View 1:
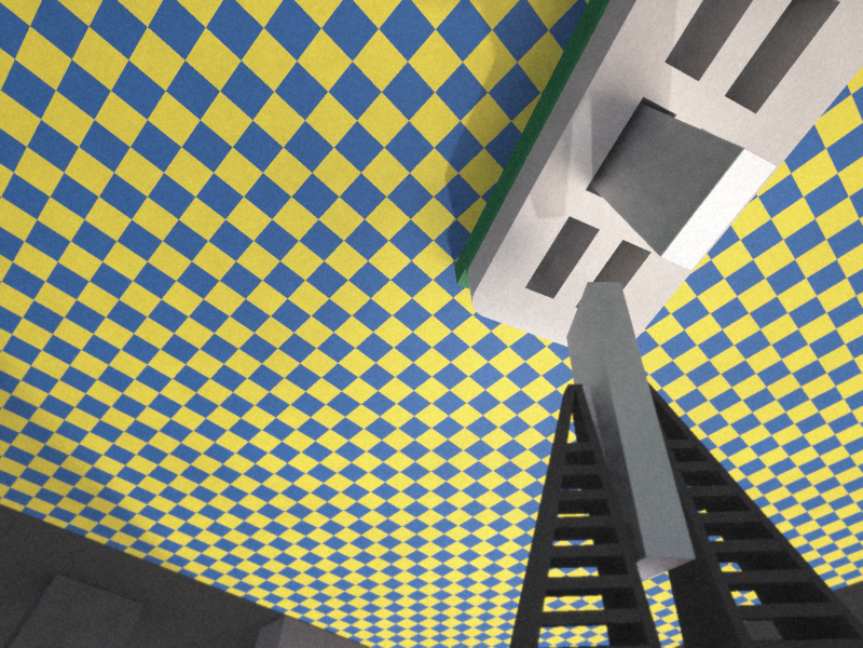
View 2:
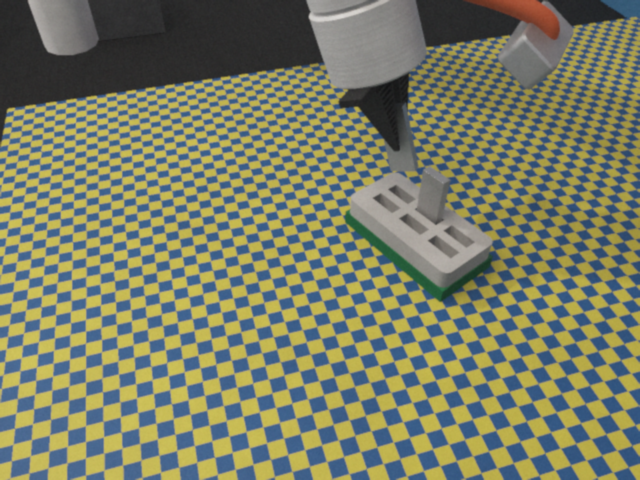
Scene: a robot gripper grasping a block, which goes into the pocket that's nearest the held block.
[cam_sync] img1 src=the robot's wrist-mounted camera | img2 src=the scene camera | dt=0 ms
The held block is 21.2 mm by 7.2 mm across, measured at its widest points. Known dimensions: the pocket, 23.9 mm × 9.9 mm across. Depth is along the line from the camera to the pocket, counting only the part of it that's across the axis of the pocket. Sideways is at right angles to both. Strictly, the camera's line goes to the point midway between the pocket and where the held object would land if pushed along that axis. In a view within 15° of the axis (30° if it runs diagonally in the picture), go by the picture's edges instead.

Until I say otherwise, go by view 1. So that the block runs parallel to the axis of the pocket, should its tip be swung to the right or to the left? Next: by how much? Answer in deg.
left, 14°
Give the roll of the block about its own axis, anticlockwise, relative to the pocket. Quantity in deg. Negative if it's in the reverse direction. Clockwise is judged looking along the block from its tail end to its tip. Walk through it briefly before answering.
Across its tip, its midline runs from (576, 311) to (606, 311)
Matched to the pocket, that would run from (578, 307) to (603, 315)
So it's rolled about 24° anticlockwise
Final answer: 24
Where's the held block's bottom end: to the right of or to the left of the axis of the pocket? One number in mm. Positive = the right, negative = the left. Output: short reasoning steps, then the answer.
Tip at (591, 311), pocket at (560, 259)
Gap along the axis ≈ 26.9 mm
Pushed straight in, it lands at (562, 260)
Its miss has a component of 0.8 px to the right
Scale that way ≈ 3.69 px/mm
Offset = 0.8 / 3.69 = 0.2 mm
Final answer: 0.2
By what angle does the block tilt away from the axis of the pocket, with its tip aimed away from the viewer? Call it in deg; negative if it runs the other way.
-15
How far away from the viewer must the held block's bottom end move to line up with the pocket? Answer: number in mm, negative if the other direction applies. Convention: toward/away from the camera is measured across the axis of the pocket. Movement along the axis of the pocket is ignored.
-0.4
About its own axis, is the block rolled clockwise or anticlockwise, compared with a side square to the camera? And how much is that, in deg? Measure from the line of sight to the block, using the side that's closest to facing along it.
clockwise, 21°
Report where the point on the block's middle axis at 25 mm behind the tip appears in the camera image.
(611, 408)
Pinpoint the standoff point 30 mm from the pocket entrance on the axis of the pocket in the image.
(593, 318)
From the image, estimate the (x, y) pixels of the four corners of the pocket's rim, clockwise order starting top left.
(569, 216), (599, 229), (553, 298), (524, 287)
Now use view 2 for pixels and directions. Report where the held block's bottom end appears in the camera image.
(404, 169)
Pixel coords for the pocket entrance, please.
(401, 194)
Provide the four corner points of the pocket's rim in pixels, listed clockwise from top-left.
(387, 189), (396, 184), (416, 199), (407, 204)
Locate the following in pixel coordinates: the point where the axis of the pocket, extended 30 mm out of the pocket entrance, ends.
(405, 165)
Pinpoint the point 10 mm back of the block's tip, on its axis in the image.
(402, 158)
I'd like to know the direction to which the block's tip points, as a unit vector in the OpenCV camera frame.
[0.27, 0.81, 0.52]
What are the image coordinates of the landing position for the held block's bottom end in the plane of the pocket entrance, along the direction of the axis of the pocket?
(401, 194)
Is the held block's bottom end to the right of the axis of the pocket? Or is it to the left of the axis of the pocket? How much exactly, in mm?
left, 0.4 mm
